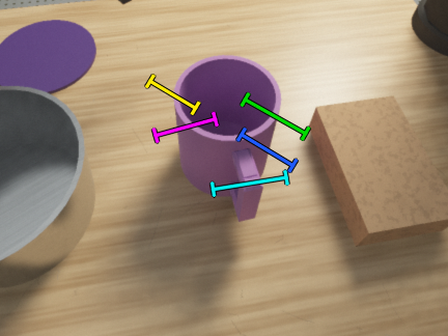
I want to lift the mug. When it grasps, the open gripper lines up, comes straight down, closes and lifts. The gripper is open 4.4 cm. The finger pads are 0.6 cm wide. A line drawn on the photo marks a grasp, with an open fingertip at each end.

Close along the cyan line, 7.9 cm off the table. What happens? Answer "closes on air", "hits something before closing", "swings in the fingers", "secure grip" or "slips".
closes on air
